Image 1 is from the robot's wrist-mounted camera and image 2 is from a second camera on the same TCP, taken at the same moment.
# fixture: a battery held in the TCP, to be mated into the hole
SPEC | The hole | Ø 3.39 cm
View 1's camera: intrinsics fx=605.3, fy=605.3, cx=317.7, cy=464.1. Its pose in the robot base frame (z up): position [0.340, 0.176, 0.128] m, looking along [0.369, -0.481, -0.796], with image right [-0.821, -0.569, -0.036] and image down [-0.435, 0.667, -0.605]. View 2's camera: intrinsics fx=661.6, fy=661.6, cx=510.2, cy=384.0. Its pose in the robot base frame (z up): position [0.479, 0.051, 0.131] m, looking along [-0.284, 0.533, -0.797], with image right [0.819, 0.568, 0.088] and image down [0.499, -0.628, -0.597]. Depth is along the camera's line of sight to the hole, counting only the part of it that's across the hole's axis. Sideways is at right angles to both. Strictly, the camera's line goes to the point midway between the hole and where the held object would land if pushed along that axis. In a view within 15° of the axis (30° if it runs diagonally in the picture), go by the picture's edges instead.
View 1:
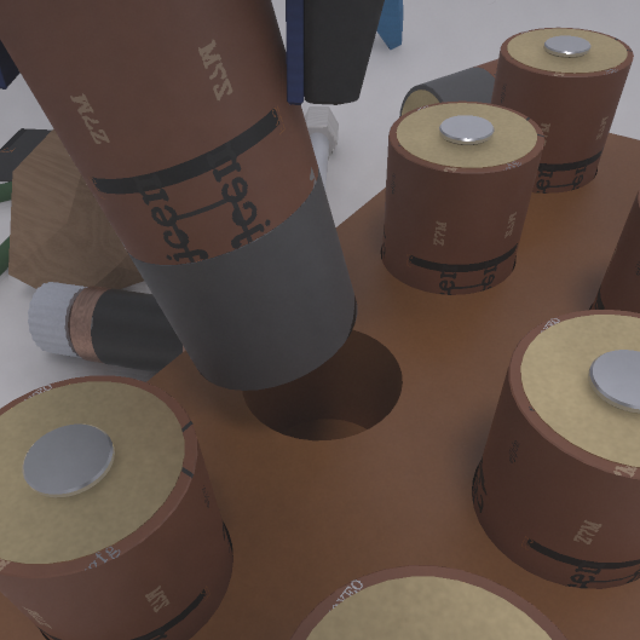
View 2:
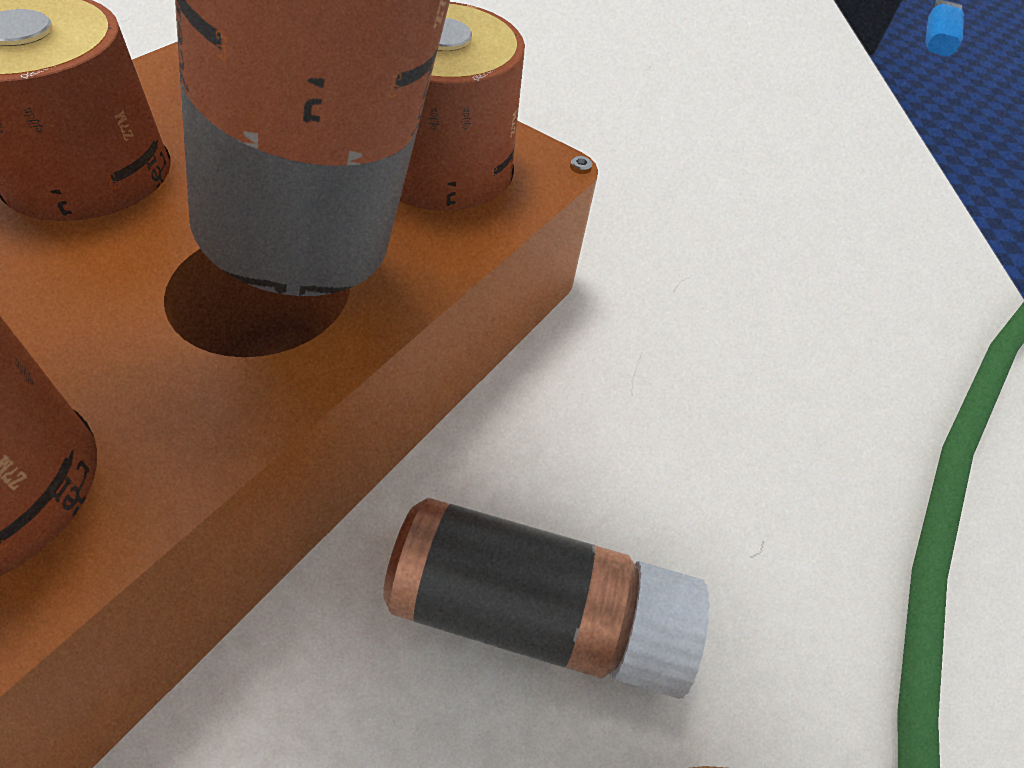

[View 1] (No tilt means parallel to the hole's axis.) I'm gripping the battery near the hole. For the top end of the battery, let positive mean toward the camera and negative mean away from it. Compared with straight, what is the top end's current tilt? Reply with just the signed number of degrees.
-2
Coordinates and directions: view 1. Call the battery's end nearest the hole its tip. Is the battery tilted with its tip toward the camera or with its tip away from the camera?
It's tilted 2° with its tip toward the camera.
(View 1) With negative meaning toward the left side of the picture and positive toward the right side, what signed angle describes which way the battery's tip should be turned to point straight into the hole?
-14°
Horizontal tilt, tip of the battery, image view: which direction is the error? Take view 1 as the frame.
Right
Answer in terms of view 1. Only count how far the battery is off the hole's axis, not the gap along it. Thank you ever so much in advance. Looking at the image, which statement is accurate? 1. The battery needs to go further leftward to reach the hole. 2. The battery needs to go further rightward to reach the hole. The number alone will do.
2
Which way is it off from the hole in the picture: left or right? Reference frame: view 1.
Left
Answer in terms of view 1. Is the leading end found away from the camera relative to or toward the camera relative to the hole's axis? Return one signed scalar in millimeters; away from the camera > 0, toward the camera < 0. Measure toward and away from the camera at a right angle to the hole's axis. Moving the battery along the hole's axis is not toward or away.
-0.5
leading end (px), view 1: (273, 328)
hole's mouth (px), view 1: (321, 378)
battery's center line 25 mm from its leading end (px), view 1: (222, 208)
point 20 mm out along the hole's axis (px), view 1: (318, 301)
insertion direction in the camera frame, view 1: [0.04, 0.60, 0.80]
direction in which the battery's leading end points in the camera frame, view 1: [0.27, 0.59, 0.76]
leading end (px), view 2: (293, 225)
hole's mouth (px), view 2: (259, 288)
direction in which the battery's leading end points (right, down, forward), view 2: [-0.32, 0.56, 0.77]
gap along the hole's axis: 15.0 mm
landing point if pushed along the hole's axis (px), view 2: (307, 286)
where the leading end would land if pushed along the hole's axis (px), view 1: (280, 384)
